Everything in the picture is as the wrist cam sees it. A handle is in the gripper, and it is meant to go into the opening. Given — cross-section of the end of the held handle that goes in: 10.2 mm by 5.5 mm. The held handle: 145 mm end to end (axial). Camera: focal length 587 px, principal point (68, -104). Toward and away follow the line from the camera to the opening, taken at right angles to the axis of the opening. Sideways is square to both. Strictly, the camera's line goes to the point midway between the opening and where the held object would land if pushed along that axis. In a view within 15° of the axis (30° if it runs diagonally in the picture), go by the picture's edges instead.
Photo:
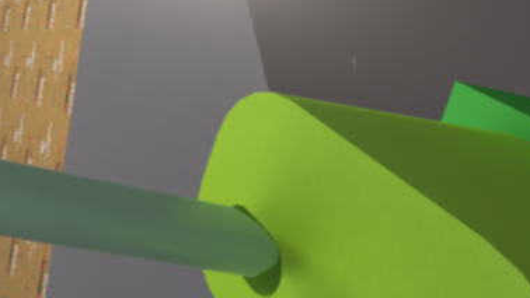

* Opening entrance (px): (249, 248)
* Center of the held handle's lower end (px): (263, 244)
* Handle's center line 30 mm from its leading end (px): (64, 207)
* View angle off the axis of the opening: 49 degrees
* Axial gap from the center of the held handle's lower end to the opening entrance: 1.4 mm
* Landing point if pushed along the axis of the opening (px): (271, 245)
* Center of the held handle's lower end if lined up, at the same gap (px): (241, 247)

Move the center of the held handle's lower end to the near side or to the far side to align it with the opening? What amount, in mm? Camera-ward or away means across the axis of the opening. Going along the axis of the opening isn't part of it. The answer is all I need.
Far side, 4.5 mm

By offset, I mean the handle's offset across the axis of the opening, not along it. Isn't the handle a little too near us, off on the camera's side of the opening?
Yes

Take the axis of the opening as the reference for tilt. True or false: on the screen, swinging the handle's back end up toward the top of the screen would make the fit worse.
True

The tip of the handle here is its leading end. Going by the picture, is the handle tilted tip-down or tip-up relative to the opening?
tip-down
